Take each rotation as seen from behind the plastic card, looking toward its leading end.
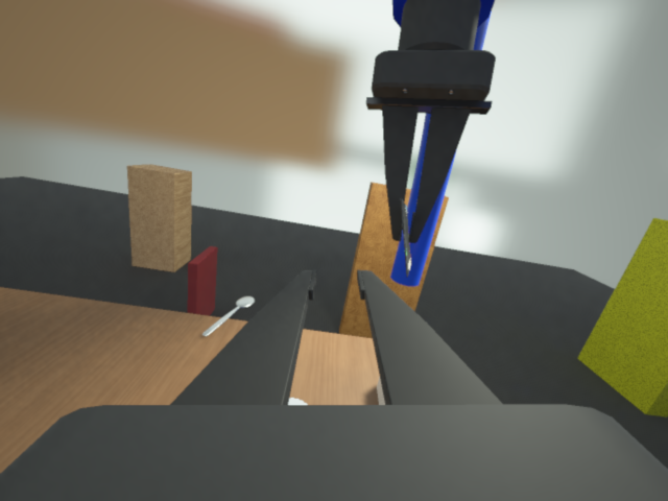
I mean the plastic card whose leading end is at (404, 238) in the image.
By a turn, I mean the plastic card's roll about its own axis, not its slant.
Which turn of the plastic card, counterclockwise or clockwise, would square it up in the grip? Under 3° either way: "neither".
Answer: counterclockwise
